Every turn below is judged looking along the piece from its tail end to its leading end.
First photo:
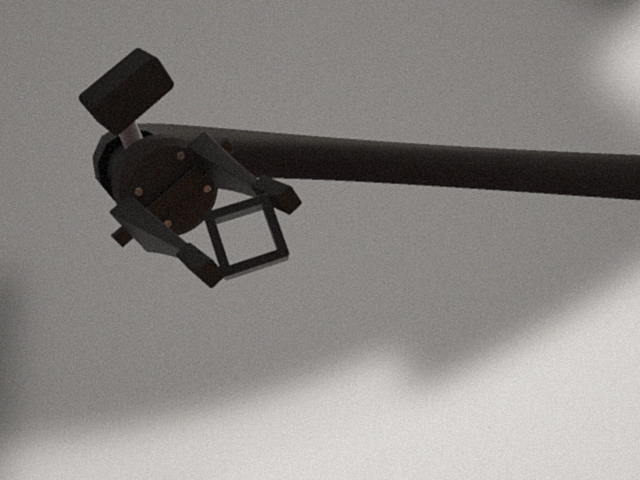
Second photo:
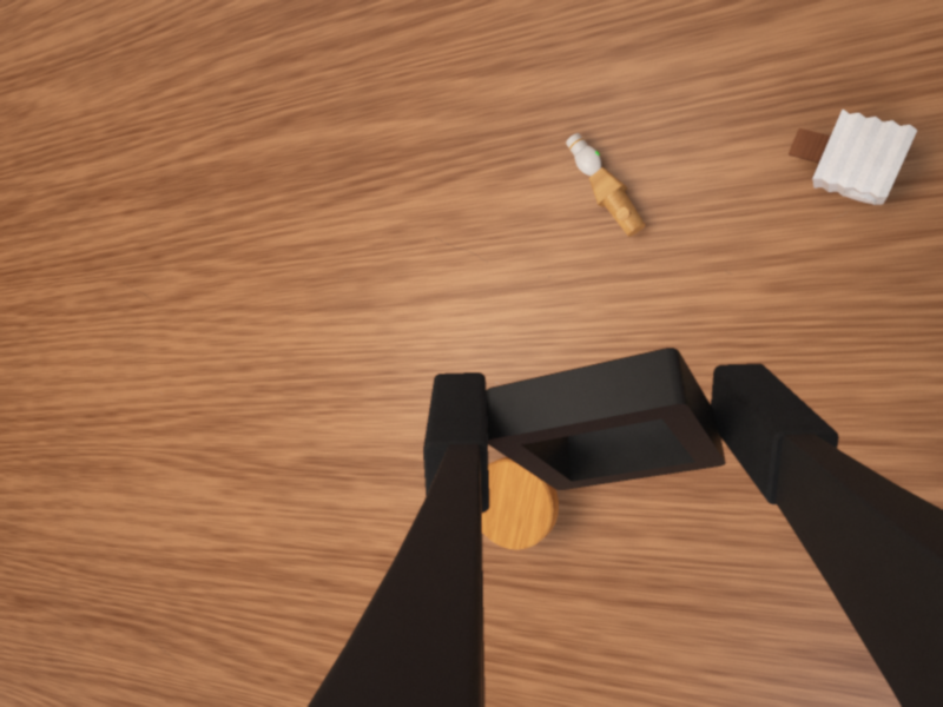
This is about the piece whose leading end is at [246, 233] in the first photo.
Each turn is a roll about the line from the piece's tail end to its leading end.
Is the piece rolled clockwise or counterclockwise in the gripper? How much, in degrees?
Counterclockwise, 26 degrees
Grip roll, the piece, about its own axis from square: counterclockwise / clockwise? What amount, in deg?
Counterclockwise, 26 degrees
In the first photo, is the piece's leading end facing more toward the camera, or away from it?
Toward
